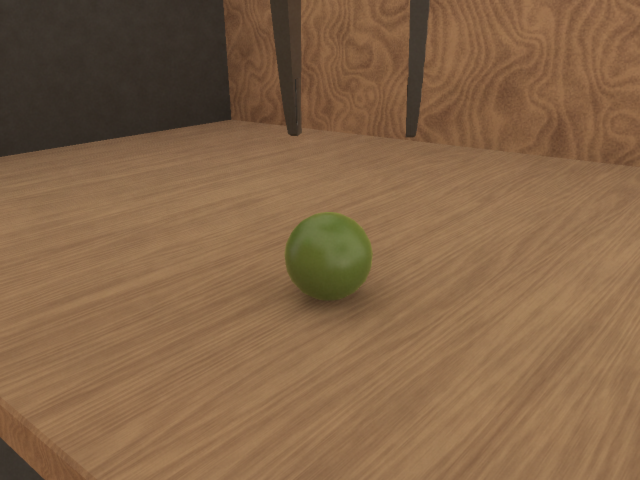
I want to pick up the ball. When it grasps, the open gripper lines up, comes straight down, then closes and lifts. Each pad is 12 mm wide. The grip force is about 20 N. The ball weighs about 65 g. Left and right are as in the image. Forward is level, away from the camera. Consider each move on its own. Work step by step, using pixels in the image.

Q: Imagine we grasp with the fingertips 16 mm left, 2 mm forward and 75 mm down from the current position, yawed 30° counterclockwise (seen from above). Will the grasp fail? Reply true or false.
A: Open fingertips: (280, 253) and (374, 240)
Their height above the table: 36 mm
Way in: clear.
The fingers overlap it by 24 mm from their tips.
Width at the pads: 57 mm
Once gripped, the pads press on it about 10° from head-on.
Weight: about 65 g
Center of mass: (328, 256), 1 mm horizontally from the middle of where it's gripped
The pads can hold that.
Answer: false

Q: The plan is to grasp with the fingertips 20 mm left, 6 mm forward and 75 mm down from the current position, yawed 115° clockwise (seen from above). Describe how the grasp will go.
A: Open fingertips: (292, 259) and (349, 230)
Their height above the table: 36 mm
Way in: clear.
The fingers overlap it by 23 mm from their tips.
Width at the pads: 57 mm
Once gripped, the pads press on it about 10° from head-on.
Weight: about 65 g
Center of mass: (328, 256), 6 mm horizontally from the middle of where it's gripped
The pads can hold that.
Answer: It's held firmly, and lifts cleanly.

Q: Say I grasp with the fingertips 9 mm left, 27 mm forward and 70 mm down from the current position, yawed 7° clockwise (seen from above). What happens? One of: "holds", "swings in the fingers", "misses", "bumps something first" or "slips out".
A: Open fingertips: (292, 223) and (383, 231)
Their height above the table: 41 mm
Way in: clear.
The fingers overlap it by 10 mm from their tips.
They meet a corner or a slope.
That's too steep for friction to hold.
Answer: slips out

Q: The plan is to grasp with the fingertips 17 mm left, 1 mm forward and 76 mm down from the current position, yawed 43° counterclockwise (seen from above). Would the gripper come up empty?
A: Open fingertips: (283, 259) and (366, 239)
Their height above the table: 35 mm
Way in: clear.
The fingers overlap it by 24 mm from their tips.
Width at the pads: 57 mm
Once gripped, the pads press on it about 10° from head-on.
Weight: about 65 g
Center of mass: (328, 256), 0 mm horizontally from the middle of where it's gripped
The pads can hold that.
Answer: No.

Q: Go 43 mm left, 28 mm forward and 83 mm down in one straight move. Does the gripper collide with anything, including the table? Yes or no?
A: Path of the gripper's tip: (352, 135) to (290, 245)
Height above the table: 111 mm to 28 mm
After 70 mm, a finger hits the ball at (353, 221).
Answer: Yes
